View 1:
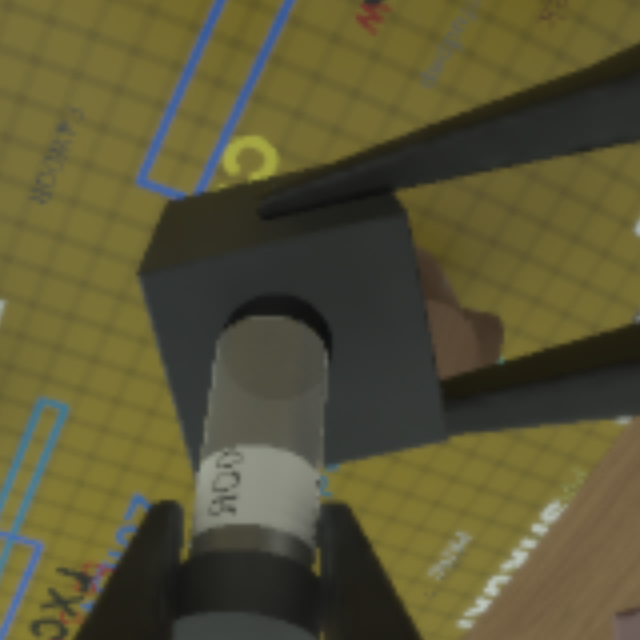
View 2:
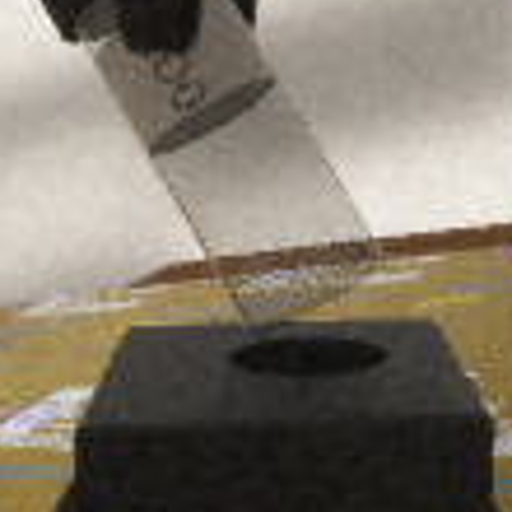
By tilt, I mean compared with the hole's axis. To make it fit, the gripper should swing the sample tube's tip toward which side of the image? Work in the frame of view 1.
Left
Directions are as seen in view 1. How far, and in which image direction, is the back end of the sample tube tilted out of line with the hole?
7° to the left
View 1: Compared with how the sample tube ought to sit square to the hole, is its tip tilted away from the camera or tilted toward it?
Toward it
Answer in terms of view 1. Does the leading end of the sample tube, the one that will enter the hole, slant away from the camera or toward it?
toward
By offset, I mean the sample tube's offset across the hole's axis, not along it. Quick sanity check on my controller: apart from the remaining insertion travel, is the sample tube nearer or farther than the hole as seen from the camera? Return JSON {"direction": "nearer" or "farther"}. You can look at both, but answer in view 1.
{"direction": "nearer"}
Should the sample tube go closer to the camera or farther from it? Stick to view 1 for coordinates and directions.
Farther
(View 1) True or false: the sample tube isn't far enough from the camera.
True
